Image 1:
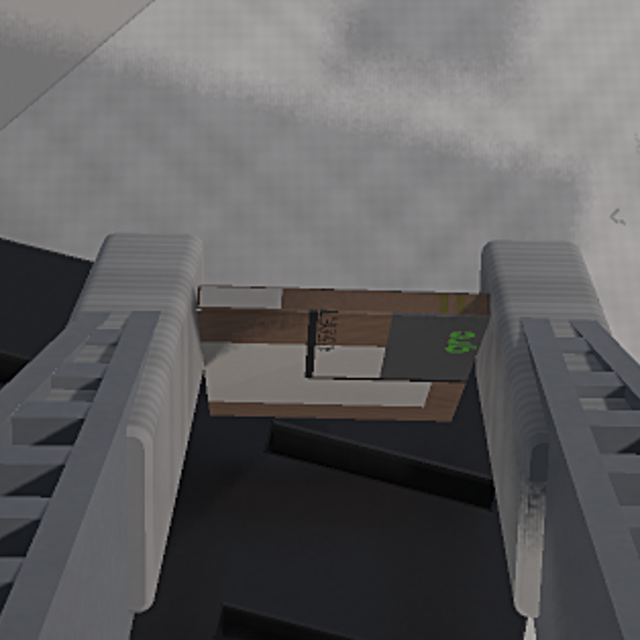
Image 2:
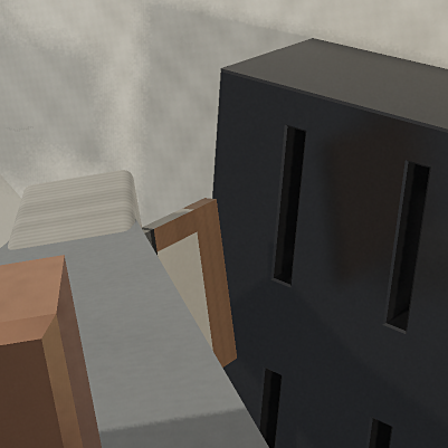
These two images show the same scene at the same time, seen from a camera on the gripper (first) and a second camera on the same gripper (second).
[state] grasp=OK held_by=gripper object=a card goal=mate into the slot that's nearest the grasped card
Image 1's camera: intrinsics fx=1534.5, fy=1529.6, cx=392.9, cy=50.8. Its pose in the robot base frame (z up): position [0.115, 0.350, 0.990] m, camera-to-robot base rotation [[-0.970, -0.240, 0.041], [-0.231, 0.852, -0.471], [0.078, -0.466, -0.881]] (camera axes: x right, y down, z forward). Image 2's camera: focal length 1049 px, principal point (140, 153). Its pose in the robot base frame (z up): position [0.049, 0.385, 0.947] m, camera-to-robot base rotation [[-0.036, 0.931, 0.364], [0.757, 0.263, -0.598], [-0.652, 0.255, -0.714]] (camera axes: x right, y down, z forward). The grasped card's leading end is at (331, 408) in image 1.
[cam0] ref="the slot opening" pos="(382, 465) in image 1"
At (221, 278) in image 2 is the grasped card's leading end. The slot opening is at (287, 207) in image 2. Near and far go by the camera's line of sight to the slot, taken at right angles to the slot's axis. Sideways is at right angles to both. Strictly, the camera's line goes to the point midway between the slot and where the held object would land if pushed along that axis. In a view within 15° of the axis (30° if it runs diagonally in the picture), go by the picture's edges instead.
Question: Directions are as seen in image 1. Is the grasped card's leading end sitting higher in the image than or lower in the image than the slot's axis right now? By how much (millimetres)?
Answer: Higher, 2 mm

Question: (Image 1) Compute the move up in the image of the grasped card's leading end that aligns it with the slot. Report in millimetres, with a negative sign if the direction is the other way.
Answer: -2

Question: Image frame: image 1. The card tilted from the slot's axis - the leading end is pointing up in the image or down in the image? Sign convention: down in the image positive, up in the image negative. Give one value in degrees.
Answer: 1

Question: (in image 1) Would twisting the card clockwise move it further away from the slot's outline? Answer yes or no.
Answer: No

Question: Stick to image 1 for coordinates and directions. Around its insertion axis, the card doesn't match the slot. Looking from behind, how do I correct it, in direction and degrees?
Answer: Clockwise by 13°

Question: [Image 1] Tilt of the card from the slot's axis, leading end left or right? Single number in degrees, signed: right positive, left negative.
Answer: 0

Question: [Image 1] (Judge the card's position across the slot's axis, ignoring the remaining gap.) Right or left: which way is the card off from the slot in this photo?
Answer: It's off to the left.

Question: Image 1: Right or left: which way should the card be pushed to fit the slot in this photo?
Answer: It should be pushed to the right.
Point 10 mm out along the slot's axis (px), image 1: (388, 443)
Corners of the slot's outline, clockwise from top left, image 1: (274, 422), (497, 480), (491, 508), (266, 450)
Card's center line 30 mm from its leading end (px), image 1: (343, 308)
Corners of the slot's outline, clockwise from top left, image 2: (286, 126), (304, 132), (289, 285), (272, 278)
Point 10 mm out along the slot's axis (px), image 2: (249, 228)
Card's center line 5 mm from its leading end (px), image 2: (200, 290)
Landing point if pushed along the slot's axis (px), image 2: (280, 245)
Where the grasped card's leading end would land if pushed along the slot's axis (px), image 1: (325, 444)

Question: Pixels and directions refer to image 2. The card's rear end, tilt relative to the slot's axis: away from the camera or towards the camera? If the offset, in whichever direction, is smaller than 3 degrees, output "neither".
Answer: neither
